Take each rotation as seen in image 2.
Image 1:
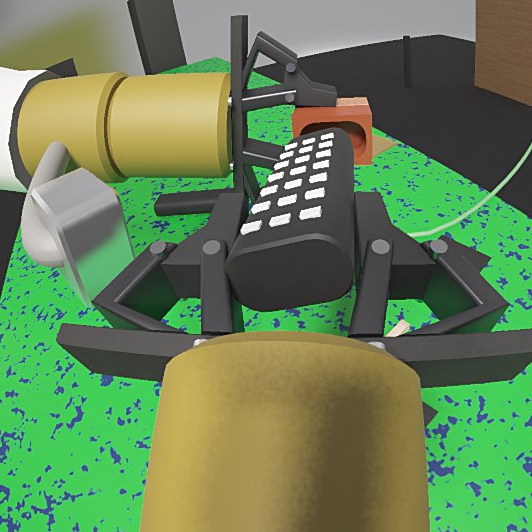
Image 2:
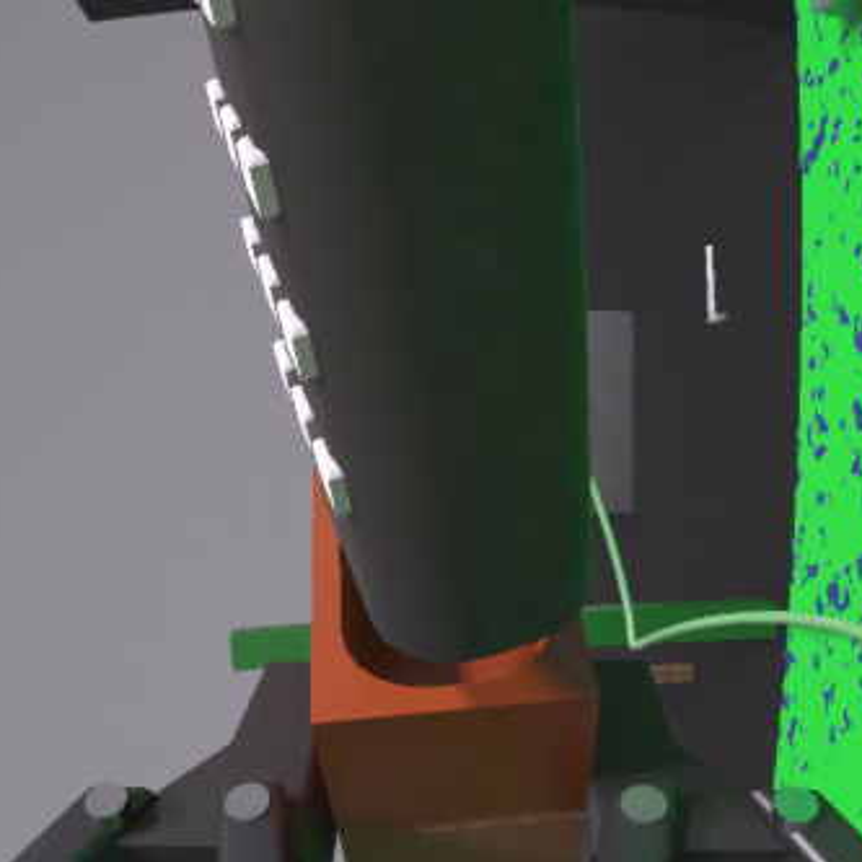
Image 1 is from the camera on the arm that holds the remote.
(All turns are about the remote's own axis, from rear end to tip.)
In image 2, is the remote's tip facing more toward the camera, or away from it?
Away
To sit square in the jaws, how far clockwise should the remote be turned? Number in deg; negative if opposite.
+16
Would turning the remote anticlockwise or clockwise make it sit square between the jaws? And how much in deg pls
Clockwise, 16°
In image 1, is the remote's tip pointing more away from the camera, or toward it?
Away
